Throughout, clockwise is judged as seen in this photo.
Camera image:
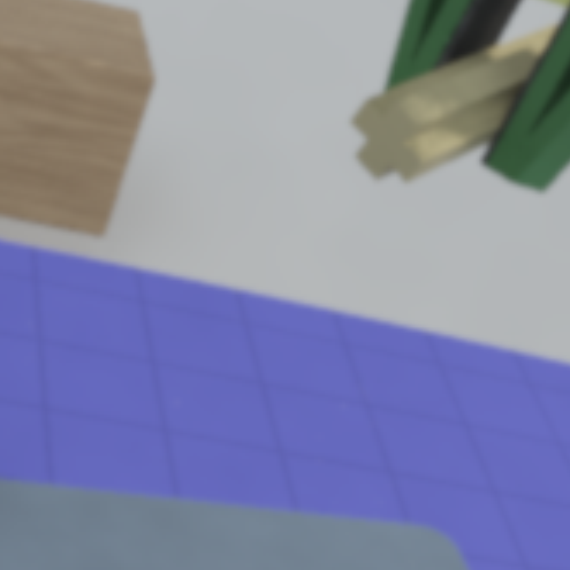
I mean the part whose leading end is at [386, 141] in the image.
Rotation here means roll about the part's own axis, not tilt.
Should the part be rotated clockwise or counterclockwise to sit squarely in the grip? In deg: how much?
Counterclockwise, 18°
